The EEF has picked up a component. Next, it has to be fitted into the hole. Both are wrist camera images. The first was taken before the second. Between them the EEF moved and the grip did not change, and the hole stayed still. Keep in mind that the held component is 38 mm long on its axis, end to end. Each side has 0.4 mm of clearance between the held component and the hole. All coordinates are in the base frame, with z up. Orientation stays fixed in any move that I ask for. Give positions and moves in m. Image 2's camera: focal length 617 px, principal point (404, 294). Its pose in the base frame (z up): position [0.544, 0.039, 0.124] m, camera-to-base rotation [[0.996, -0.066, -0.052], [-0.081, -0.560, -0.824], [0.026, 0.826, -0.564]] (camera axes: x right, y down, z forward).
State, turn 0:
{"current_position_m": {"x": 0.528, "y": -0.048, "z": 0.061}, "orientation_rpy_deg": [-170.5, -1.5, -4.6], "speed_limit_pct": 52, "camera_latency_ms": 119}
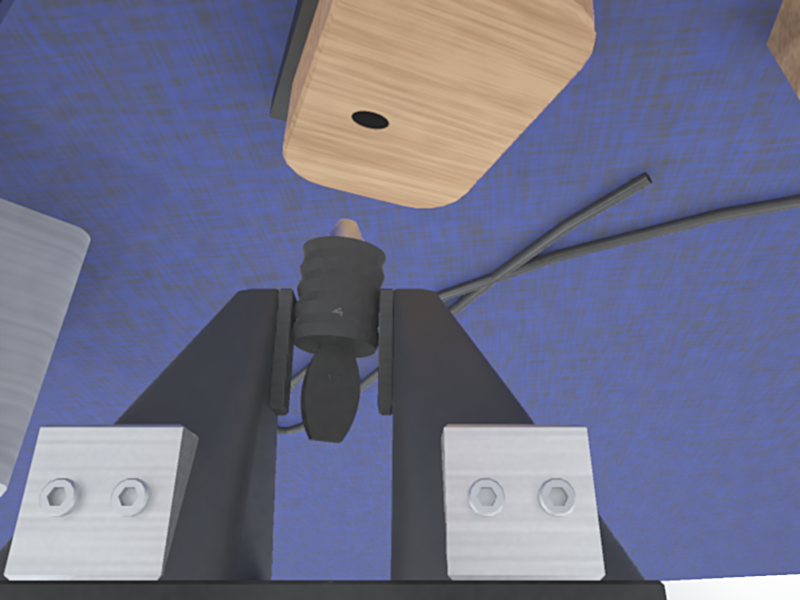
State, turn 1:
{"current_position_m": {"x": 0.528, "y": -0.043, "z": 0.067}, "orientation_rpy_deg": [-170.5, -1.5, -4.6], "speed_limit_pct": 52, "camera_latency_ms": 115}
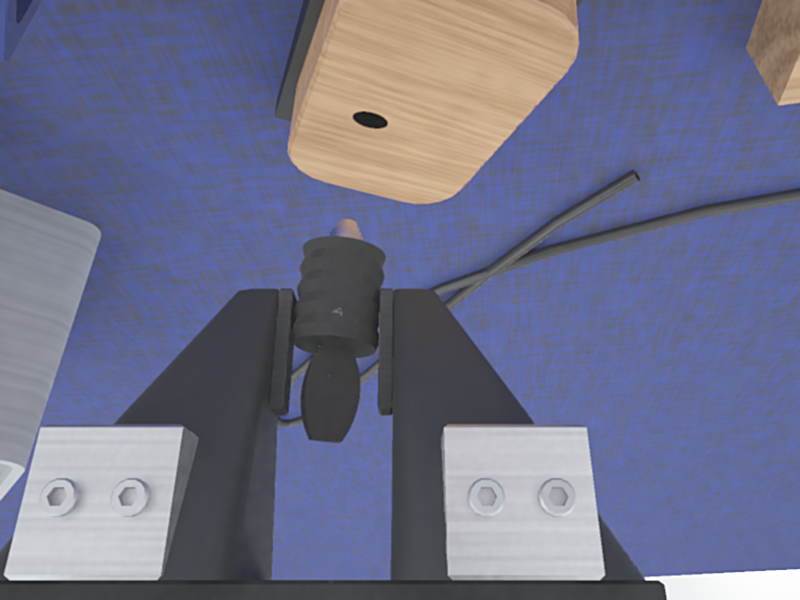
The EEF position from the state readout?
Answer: {"x": 0.528, "y": -0.043, "z": 0.067}
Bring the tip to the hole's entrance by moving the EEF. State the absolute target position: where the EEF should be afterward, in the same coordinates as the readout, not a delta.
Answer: {"x": 0.532, "y": -0.041, "z": 0.043}
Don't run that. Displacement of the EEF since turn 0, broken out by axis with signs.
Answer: {"x": 0.000, "y": 0.005, "z": 0.006}
